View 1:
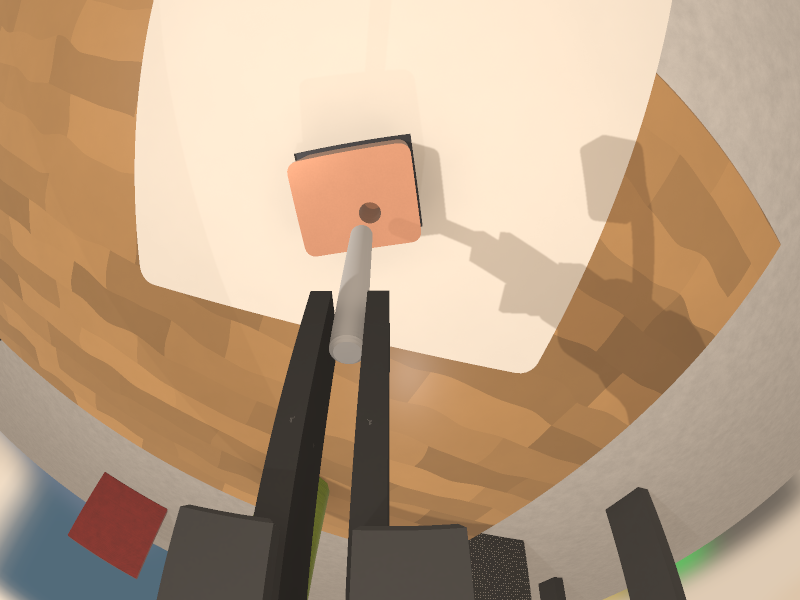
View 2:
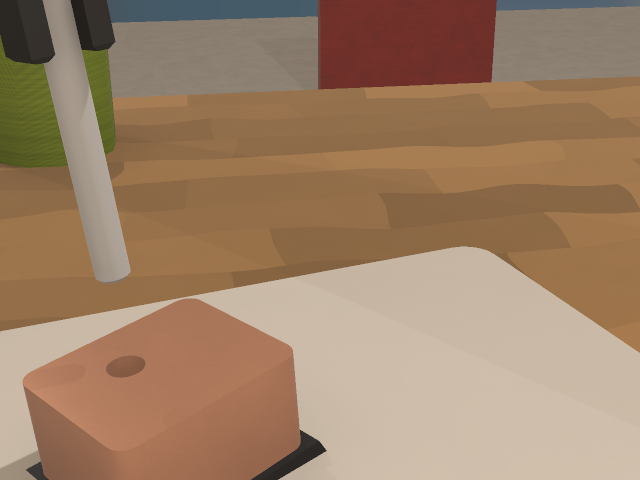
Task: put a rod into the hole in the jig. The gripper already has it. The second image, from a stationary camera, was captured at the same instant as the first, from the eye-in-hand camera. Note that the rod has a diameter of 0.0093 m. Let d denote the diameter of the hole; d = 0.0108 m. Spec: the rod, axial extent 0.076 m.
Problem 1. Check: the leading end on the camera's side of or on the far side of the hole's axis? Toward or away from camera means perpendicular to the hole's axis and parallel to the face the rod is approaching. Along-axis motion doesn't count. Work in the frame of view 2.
Far side
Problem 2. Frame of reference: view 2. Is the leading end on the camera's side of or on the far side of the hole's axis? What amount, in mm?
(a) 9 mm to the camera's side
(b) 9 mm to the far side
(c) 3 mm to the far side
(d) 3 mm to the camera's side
c
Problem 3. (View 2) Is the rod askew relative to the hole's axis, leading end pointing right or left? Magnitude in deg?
Right, 3 degrees
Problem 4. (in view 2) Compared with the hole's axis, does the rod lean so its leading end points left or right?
Right
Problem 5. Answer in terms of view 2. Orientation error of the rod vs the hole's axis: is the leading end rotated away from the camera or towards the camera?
Towards
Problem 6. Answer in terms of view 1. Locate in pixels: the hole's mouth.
[369, 212]
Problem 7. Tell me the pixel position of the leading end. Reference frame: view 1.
[361, 234]
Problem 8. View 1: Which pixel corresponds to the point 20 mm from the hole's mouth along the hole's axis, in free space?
[367, 224]
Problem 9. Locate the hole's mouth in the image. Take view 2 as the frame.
[125, 366]
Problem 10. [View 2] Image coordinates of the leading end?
[113, 277]
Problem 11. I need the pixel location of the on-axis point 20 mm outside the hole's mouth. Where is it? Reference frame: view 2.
[114, 302]
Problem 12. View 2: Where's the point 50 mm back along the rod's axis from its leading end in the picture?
[71, 95]
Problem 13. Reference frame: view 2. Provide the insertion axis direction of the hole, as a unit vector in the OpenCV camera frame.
[0.06, 0.90, 0.44]
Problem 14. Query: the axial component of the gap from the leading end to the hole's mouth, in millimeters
26 mm
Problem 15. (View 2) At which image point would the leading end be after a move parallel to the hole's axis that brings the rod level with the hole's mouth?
[128, 359]
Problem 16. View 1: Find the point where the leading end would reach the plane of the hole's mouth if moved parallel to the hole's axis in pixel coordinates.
[366, 217]
